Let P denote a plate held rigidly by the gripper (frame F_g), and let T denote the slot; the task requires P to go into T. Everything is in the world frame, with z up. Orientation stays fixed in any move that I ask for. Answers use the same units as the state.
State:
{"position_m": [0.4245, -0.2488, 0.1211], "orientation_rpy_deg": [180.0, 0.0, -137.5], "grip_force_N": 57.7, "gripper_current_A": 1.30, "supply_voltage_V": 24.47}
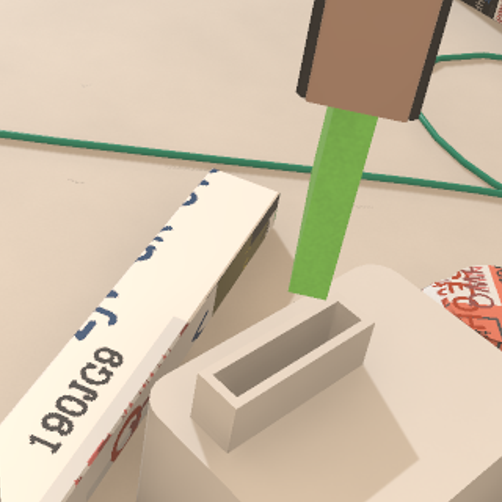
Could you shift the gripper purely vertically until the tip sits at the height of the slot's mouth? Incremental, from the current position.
[0.0000, 0.0000, -0.0297]

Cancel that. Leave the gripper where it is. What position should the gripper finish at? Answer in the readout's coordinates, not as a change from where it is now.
[0.4245, -0.2488, 0.1211]
